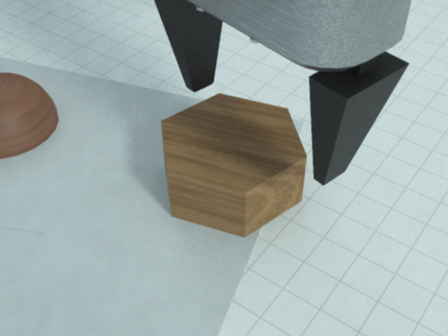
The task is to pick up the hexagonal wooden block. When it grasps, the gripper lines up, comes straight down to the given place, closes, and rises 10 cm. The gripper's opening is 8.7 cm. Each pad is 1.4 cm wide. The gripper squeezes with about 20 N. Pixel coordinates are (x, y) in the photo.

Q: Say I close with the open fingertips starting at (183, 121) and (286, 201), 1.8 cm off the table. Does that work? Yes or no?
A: Yes
